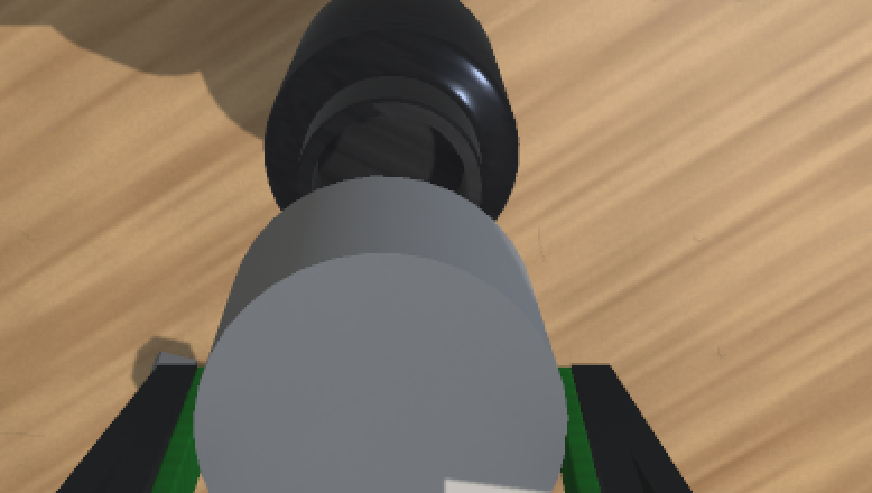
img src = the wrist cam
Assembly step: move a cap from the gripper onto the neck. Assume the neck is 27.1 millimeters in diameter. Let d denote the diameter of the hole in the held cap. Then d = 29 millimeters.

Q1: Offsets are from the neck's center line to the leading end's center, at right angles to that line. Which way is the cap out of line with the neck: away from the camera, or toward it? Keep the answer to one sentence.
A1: It is out of line toward the camera.

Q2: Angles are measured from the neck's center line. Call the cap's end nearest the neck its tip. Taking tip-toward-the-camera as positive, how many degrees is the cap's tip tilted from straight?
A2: -1.8 degrees

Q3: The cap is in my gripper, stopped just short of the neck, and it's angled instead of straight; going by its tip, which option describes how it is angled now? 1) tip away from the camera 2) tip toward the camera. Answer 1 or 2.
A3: 1

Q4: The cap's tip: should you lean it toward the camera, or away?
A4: toward
